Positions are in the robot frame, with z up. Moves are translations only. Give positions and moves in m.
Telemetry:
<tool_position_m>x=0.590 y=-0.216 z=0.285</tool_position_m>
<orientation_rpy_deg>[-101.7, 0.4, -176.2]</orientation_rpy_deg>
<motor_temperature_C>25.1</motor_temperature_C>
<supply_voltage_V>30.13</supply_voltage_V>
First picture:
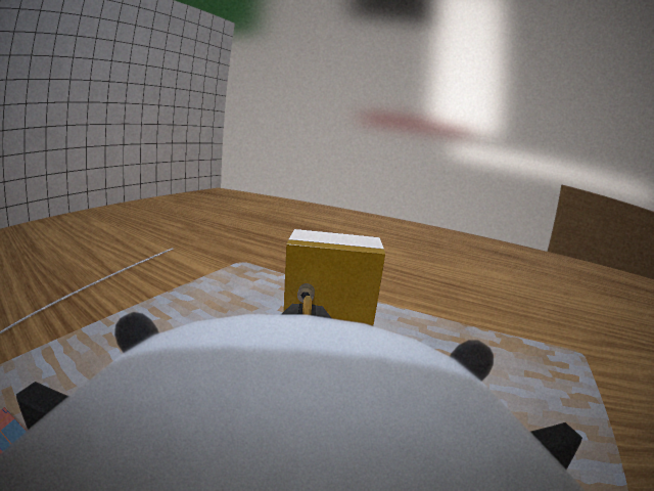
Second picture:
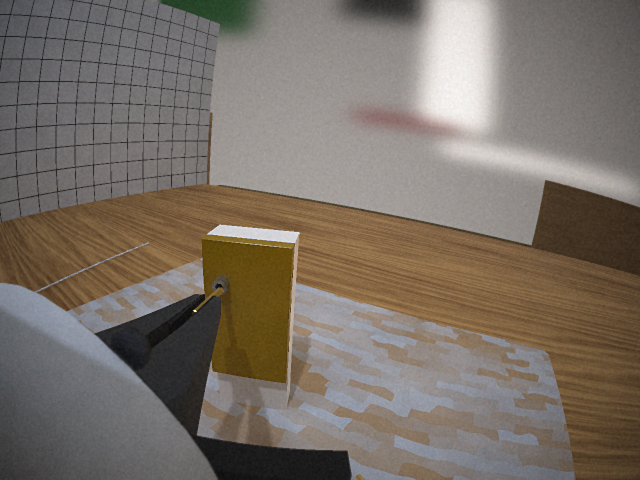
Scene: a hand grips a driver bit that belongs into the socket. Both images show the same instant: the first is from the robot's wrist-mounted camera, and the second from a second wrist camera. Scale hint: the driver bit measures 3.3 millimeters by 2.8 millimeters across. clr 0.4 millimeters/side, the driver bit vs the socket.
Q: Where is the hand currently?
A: x=0.590 y=-0.216 z=0.285
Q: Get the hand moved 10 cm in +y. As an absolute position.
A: x=0.590 y=-0.116 z=0.285
